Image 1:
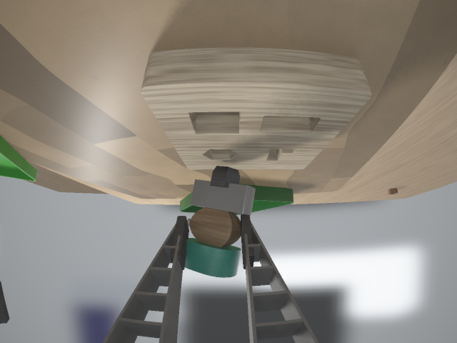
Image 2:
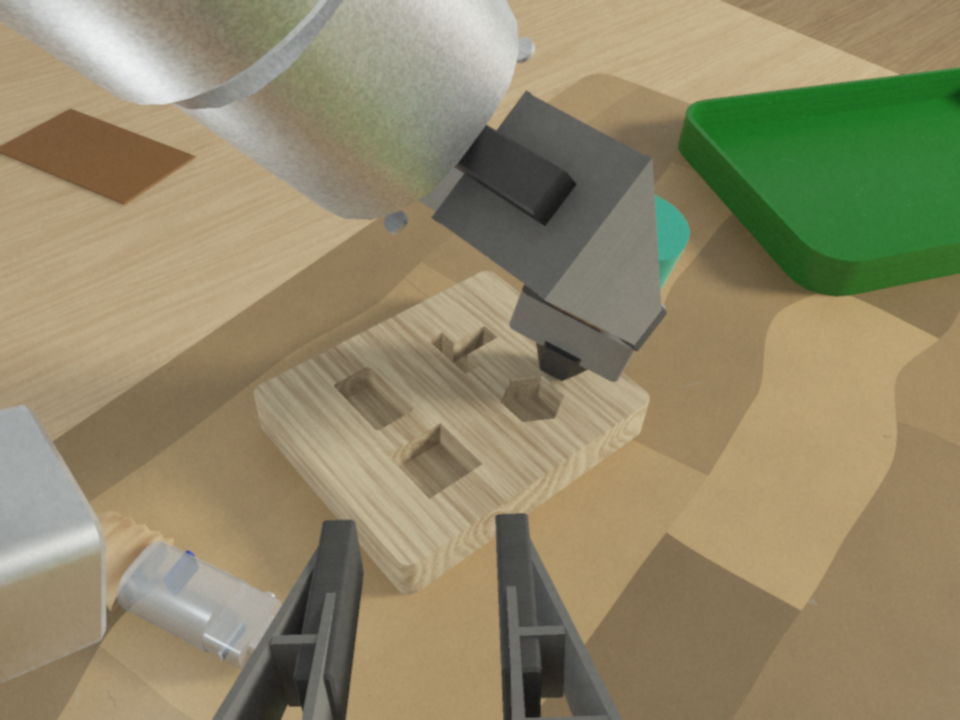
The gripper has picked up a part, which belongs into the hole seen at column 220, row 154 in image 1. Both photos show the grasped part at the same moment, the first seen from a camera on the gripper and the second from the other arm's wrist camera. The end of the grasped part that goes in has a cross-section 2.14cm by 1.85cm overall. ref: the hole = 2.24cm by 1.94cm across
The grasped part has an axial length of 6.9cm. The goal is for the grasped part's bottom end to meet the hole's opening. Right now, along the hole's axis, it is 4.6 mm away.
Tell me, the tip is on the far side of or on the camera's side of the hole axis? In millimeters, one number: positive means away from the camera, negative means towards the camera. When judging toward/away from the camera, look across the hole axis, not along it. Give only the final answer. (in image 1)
15.8
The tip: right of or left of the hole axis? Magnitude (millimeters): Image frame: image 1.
Right, 4.5 mm
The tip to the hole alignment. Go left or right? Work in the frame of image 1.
Left
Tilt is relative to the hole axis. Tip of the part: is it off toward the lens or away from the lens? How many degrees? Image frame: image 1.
Toward the lens, 5°
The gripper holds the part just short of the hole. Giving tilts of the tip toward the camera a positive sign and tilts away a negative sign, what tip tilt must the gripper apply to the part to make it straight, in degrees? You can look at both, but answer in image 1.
-5°
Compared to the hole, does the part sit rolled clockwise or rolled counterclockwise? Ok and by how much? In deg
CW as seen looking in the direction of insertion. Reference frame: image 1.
Counterclockwise, 24 deg
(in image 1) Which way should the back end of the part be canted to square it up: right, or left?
It should be canted right.
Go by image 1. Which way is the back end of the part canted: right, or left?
It's canted left.
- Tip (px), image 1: [227, 169]
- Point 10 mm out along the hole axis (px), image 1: [220, 170]
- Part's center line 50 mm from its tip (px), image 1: [213, 241]
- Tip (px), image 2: [558, 362]
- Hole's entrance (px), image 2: [532, 398]
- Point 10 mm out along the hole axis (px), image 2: [534, 378]
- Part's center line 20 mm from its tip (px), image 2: [576, 325]
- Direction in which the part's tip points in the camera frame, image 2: [-0.22, 0.62, 0.75]
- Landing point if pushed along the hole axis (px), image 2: [557, 371]
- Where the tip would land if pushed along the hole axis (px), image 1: [227, 162]
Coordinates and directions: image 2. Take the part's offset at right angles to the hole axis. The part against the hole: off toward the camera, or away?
away
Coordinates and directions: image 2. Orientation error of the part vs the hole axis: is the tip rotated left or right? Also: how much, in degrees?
Left, 11 deg
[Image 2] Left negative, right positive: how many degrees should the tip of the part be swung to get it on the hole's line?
11°
